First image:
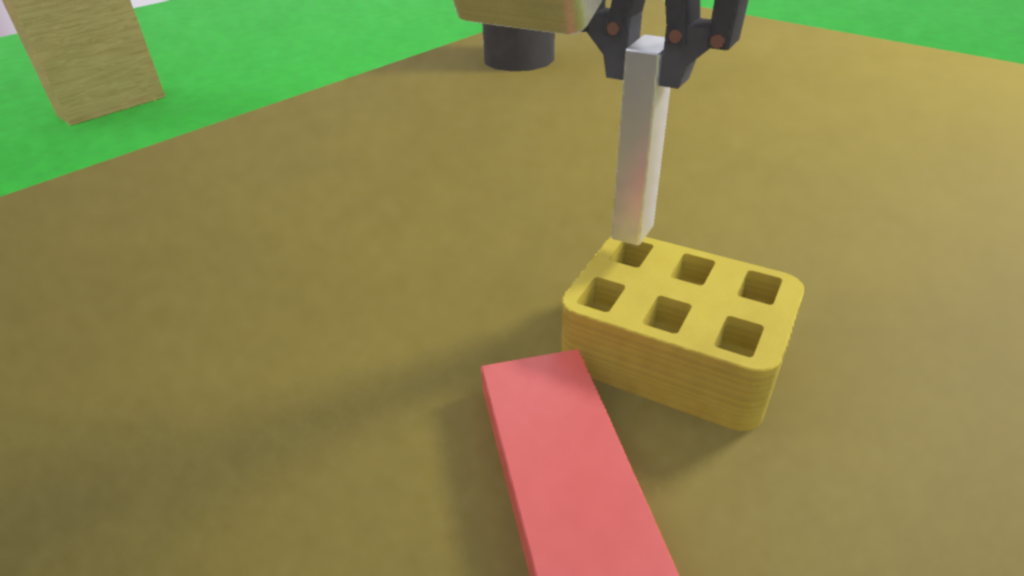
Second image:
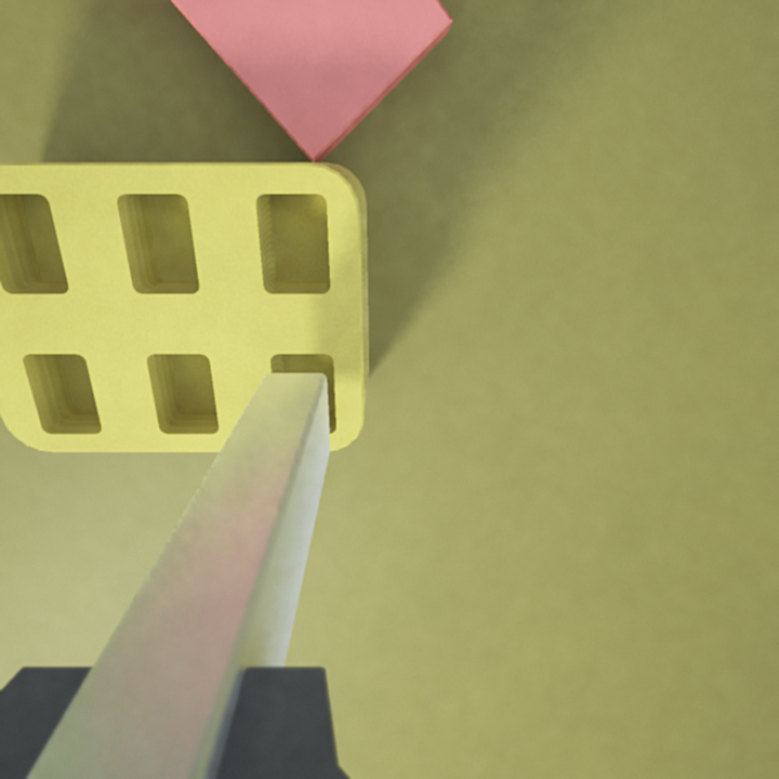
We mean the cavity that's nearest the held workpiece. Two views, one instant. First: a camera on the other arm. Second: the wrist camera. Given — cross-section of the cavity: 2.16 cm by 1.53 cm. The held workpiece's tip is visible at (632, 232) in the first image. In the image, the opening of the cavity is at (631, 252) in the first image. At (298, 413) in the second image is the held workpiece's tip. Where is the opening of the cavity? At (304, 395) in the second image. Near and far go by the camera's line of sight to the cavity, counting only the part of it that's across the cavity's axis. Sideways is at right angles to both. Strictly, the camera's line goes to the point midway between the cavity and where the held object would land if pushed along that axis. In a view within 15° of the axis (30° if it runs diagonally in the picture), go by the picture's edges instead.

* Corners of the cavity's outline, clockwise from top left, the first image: (624, 237), (654, 245), (638, 268), (607, 259)
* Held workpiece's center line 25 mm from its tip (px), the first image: (637, 184)
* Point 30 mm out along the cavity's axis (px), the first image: (636, 196)
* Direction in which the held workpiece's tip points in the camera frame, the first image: [0.03, 0.79, 0.61]
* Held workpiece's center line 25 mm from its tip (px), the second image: (276, 472)
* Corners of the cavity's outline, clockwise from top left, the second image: (269, 354), (333, 354), (336, 434), (276, 434)
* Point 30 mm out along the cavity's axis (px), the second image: (281, 456)
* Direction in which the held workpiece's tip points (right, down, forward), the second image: [0.00, -0.39, 0.92]
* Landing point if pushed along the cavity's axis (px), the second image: (305, 393)
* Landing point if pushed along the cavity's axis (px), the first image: (630, 252)

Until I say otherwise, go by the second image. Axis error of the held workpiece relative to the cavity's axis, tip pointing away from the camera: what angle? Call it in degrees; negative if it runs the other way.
0

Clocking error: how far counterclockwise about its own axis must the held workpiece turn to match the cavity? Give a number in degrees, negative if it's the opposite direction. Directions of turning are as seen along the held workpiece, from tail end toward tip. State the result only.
0

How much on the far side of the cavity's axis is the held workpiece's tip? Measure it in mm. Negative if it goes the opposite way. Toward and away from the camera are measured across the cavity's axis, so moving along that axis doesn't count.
-0.6

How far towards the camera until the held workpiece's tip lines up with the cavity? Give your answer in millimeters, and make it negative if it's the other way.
-0.6

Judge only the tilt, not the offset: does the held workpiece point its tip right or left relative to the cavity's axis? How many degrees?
0°
